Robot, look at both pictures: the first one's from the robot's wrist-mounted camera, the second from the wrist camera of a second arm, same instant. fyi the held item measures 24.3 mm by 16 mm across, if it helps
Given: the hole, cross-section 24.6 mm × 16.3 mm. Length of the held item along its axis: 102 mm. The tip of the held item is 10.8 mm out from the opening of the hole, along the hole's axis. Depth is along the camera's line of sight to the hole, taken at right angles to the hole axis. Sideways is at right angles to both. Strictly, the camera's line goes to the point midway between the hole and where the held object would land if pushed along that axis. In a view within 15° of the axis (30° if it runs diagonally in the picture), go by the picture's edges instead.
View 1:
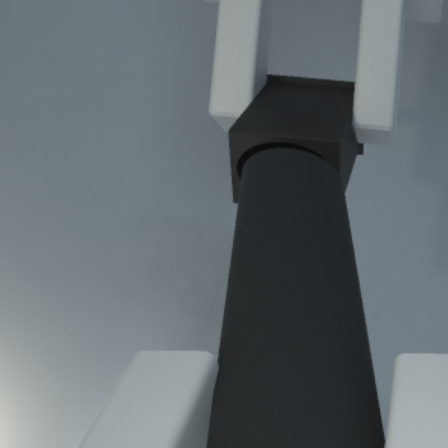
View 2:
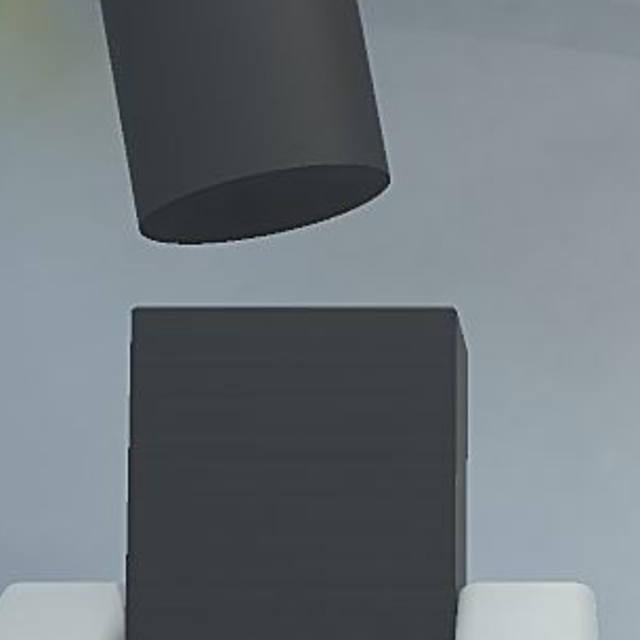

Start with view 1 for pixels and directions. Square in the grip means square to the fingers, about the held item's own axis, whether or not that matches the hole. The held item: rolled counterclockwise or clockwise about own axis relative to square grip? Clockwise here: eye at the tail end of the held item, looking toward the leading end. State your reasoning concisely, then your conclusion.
Across its leading end, its midline runs from [243, 169] to [342, 192]
Square in the fingers, that would run from [242, 184] to [343, 177]
So it's rolled about 18° clockwise
Answer: clockwise
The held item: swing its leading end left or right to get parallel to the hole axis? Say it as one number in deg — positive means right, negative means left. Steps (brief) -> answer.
Leading end at [293, 180]
50 mm back along its center line: [296, 288]
If it were straight, that would be at [244, 284]
The difference has a component of 47.8 px right
At about 5.59 px/mm, that's 47.8 / 5.59 = 8.6 mm
Its tail end leans asin(8.6 / 50) = 10° that way, so its leading end points left
Answer: 10
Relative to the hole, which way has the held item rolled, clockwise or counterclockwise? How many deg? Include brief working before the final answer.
Across its leading end, its midline runs from [243, 169] to [342, 192]
Matched to the hole, that would run from [242, 180] to [343, 181]
So it's rolled about 14° clockwise
Answer: 14 deg clockwise
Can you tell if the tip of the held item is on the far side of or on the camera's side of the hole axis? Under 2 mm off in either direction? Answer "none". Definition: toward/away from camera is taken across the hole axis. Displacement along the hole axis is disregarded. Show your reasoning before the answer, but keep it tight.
View 1: leading end at [293, 180], hole at [285, 173]
View 2: leading end at [264, 206], hole at [314, 328]
Let g be the gap along the axis, d the offset away from view 1's camera, and s the offset to the right in view 1
s ≈ 2.7 mm
In view 1 it looks 0.7 mm out along the axis: 0.42 g + 0.91 d - 0.02 s = 0.7
In view 2 it looks 11.0 mm out along the axis: 0.98 g - 0.16 d - 0.12 s = 11.0
Solving: g = 10.9 mm, d = -4.2 mm
Answer: camera's side
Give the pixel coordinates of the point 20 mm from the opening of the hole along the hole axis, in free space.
[268, 204]
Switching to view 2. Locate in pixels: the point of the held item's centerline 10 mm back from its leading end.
[246, 102]
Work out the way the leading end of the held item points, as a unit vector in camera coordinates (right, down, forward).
[0.19, 0.98, -0.06]
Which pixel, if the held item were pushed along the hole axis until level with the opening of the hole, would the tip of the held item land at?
[263, 322]
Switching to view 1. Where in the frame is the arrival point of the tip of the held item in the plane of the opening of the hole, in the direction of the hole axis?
[301, 164]
